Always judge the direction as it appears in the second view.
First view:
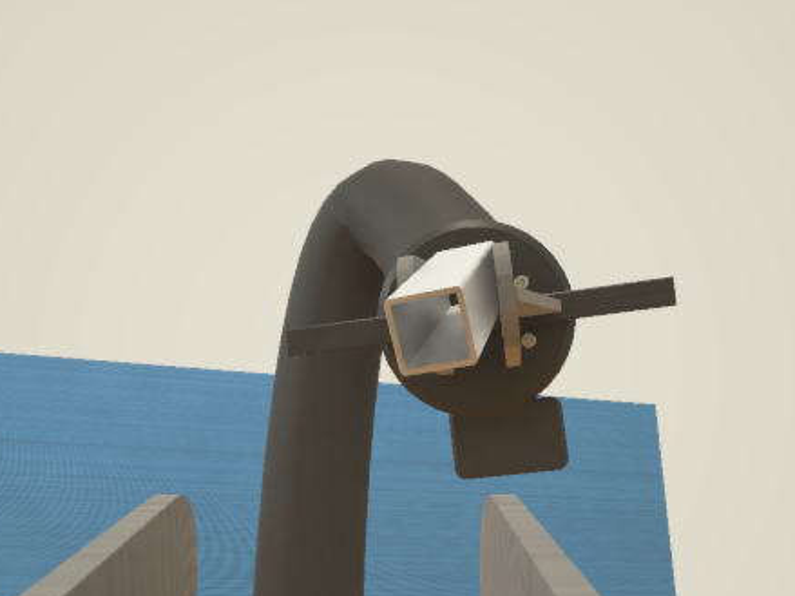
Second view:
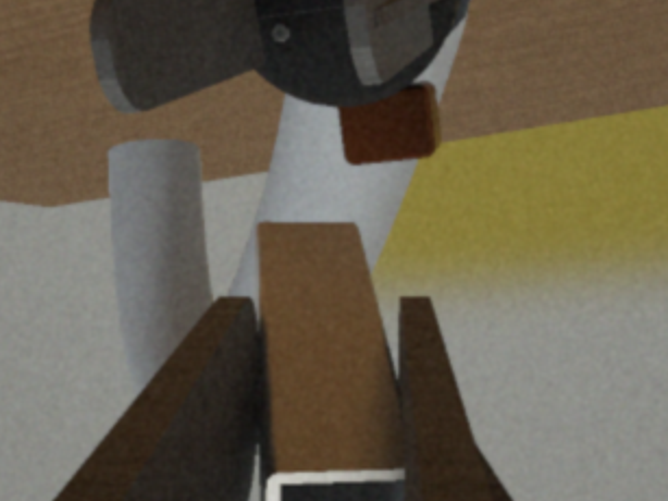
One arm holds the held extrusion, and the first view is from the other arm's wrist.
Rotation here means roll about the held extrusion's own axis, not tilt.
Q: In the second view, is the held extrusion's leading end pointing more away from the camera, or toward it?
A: Away

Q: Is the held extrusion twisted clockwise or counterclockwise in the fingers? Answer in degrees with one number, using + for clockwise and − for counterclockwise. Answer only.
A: 4
